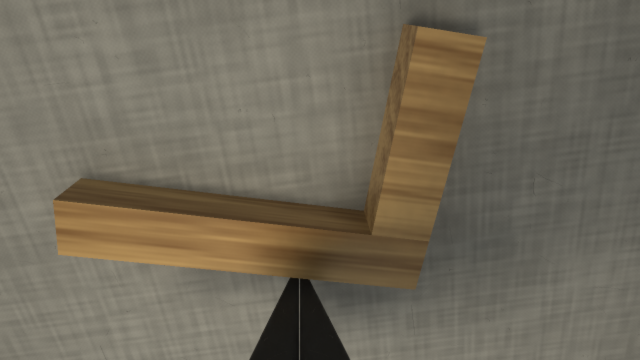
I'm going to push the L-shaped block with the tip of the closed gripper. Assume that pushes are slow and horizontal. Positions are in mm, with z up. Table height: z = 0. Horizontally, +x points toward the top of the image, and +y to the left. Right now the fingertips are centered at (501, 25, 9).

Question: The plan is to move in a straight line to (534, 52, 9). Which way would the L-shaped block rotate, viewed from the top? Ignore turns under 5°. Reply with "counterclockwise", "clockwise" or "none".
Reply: clockwise
